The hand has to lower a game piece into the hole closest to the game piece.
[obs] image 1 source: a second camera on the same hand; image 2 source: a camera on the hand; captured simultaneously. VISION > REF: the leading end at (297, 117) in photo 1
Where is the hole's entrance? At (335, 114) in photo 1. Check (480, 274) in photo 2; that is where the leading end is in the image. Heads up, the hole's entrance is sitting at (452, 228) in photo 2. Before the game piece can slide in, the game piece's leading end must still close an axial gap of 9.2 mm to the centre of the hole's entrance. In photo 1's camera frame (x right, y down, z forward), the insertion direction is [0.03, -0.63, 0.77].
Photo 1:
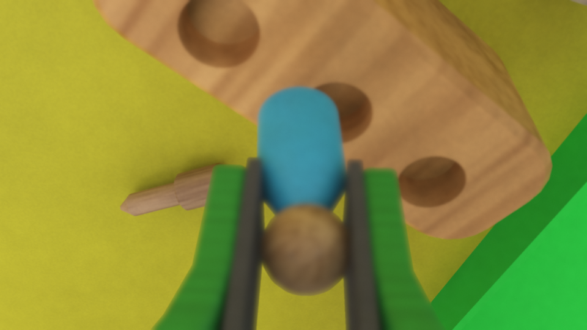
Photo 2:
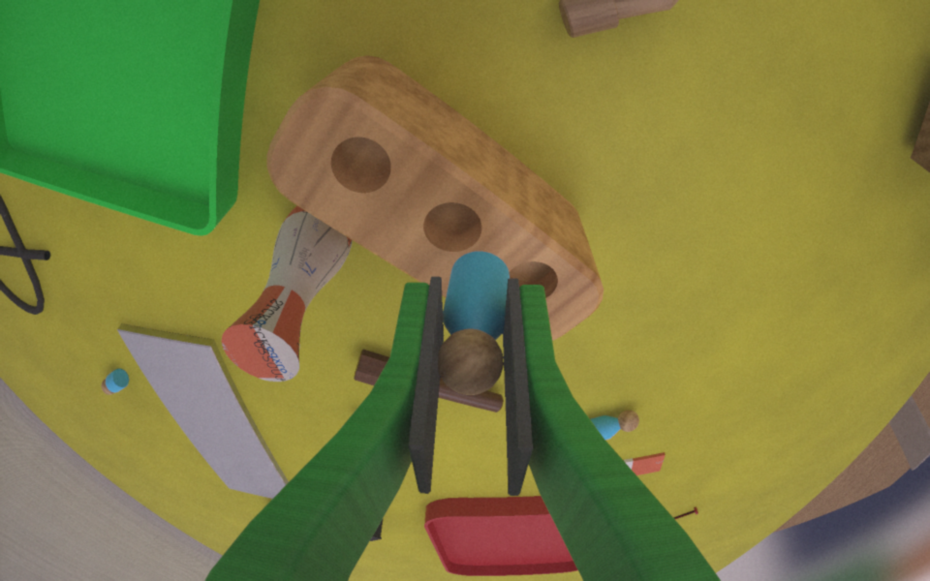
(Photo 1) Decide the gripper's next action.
Tilt the game piece's tail end 3° left and 4° closer to the camera, pivoting on its leading end. Shift the game piece 6.1 mm right and 5.9 mm farther from the camera. Then slide it straight in.
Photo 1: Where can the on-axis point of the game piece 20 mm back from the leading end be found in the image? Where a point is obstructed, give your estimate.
(304, 215)
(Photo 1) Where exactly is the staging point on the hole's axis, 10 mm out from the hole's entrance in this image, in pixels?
(336, 150)
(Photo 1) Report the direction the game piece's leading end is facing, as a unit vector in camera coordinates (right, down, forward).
[-0.04, -0.69, 0.73]
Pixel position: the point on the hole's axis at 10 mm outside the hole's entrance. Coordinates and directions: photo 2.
(449, 254)
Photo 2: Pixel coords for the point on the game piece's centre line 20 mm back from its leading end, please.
(472, 339)
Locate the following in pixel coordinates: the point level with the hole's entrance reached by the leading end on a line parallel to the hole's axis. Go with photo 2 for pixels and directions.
(480, 249)
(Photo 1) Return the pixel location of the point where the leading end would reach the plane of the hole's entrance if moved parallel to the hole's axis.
(299, 85)
